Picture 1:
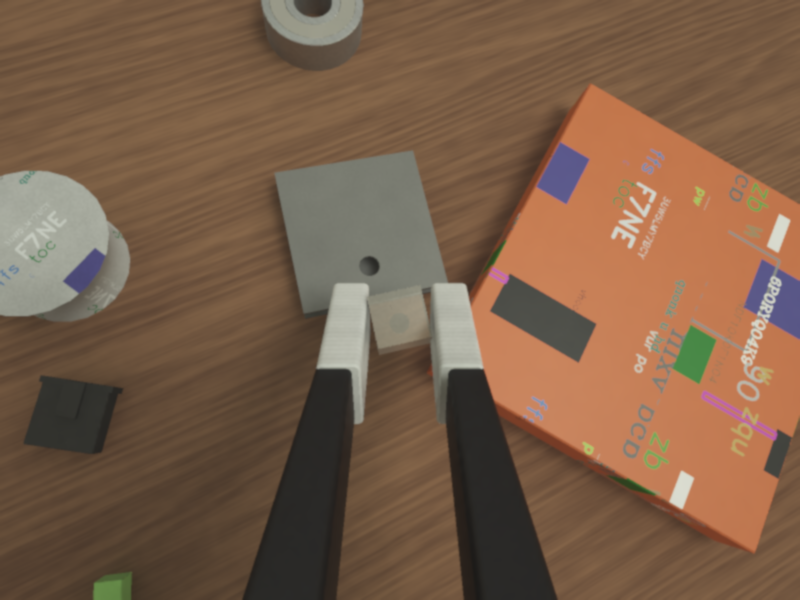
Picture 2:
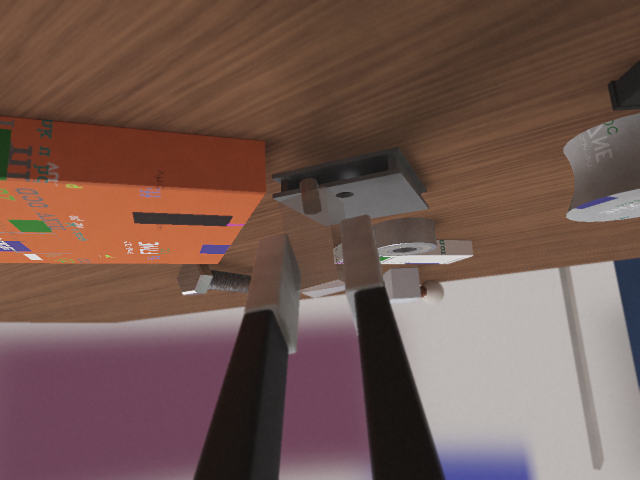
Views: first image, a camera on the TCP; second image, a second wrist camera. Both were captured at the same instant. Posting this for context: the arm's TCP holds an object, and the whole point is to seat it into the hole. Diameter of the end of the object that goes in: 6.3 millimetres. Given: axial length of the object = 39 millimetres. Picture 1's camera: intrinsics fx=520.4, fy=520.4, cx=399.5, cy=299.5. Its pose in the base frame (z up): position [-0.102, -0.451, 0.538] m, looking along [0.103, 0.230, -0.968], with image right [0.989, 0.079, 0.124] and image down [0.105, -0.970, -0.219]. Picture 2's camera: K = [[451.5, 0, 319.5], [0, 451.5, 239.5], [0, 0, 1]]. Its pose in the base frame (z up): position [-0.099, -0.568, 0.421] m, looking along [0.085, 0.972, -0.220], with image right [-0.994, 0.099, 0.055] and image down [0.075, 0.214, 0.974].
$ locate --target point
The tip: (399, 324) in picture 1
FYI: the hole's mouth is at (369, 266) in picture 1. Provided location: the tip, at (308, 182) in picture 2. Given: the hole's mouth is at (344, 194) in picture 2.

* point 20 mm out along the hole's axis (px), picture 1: (373, 247)
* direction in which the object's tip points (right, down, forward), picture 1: [0.00, 0.10, 0.99]
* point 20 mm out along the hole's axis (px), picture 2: (348, 244)
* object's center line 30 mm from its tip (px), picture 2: (321, 262)
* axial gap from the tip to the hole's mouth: 0.8 mm
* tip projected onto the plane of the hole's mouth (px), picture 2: (308, 180)
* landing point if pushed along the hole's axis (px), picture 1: (399, 325)

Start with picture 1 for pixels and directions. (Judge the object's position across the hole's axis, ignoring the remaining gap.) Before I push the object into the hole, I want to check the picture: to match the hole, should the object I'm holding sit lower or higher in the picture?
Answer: higher

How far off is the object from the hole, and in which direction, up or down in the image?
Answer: 20.5 mm down

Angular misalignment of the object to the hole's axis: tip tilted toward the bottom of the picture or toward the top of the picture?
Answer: up

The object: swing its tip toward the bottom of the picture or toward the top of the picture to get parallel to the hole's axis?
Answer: down

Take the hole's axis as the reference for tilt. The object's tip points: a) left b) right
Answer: b

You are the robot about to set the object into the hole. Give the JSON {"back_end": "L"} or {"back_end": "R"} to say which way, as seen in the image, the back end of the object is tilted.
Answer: {"back_end": "L"}

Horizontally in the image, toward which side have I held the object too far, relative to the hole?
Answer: The right.
